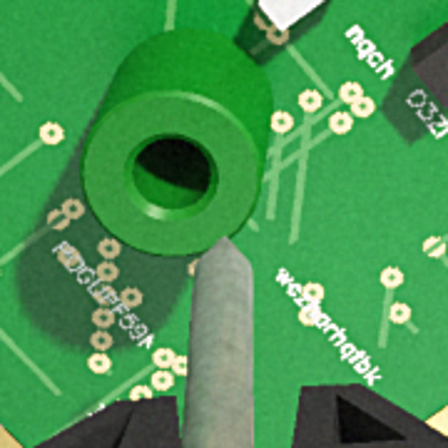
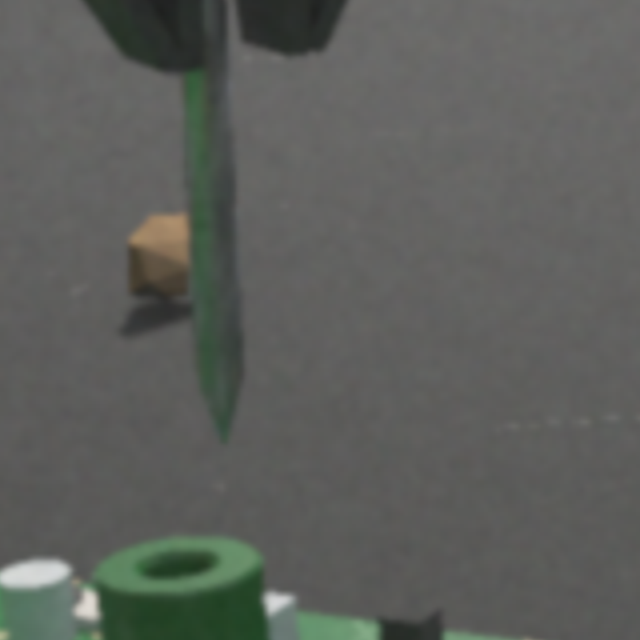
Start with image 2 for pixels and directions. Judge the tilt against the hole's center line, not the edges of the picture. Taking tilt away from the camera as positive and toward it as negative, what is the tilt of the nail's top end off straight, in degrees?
+2°
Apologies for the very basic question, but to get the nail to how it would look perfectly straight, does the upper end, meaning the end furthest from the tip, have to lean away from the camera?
No
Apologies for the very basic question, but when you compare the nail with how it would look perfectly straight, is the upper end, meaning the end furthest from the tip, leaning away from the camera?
Yes
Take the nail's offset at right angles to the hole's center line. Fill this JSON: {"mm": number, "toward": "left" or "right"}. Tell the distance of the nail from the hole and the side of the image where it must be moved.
{"mm": 5.1, "toward": "left"}
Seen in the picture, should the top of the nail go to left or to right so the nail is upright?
left
